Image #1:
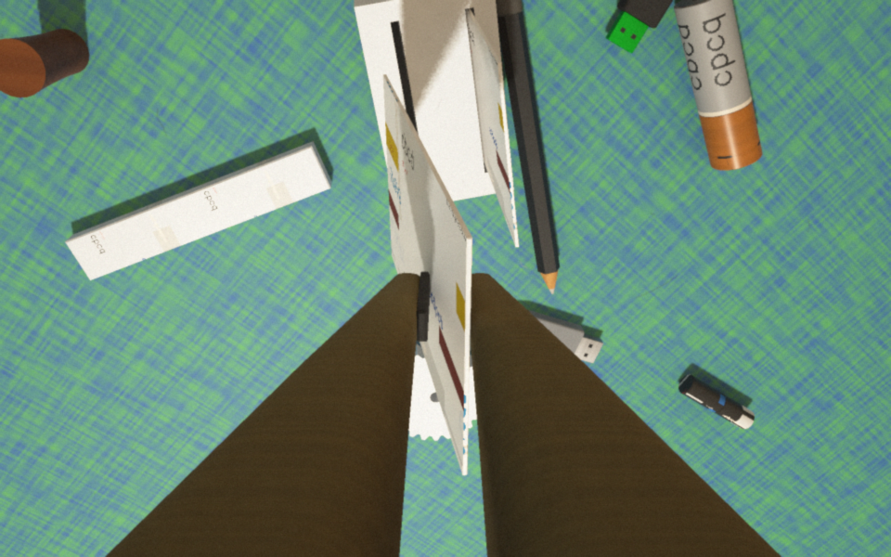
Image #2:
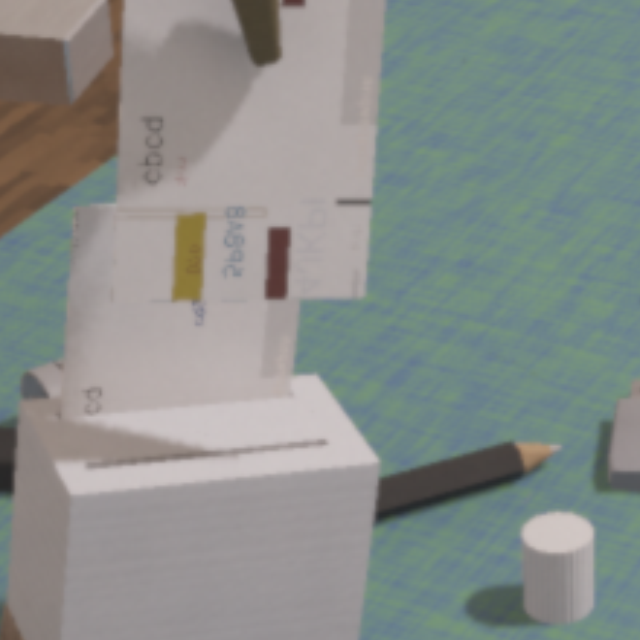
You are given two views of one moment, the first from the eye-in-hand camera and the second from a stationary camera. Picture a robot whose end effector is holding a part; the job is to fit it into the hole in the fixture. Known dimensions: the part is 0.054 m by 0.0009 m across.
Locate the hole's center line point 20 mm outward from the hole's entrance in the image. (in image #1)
(414, 131)

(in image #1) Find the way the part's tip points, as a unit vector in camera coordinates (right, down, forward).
[-0.22, -0.53, 0.82]

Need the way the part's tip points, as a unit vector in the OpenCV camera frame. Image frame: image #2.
[-0.11, 0.94, 0.32]

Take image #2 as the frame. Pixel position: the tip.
(240, 300)

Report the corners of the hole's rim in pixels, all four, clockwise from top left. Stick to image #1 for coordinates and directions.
(390, 22), (398, 20), (427, 183), (419, 184)

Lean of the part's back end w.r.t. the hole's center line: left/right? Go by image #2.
Left

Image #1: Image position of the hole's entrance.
(409, 108)

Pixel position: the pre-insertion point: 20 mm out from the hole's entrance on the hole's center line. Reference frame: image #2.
(216, 375)

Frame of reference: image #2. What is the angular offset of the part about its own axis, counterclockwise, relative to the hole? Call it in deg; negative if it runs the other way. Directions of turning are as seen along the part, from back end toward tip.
-8

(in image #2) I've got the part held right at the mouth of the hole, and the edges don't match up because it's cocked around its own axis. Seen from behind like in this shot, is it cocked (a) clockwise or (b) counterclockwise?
a

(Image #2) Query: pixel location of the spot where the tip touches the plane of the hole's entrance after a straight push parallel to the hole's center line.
(223, 473)

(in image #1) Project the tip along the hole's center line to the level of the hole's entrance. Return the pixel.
(382, 114)

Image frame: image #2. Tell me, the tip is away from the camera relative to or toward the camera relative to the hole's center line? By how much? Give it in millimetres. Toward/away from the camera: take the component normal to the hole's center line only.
Toward, 8.2 mm

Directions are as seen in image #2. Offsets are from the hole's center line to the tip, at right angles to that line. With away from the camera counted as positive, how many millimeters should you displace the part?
8.2 mm

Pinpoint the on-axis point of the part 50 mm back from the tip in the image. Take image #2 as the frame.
(252, 75)

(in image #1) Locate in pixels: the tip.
(389, 171)

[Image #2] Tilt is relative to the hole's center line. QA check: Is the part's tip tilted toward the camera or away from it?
The tip is tilted 6° toward the camera.

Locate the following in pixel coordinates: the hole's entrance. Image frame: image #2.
(208, 454)

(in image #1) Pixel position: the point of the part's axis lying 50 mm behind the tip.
(425, 265)

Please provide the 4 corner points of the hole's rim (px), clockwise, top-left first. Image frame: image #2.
(83, 463), (325, 439), (329, 445), (86, 469)

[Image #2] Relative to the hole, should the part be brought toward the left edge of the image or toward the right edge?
It should be brought toward the left edge.

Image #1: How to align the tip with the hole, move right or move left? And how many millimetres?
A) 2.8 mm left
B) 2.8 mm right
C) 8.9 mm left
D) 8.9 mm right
D
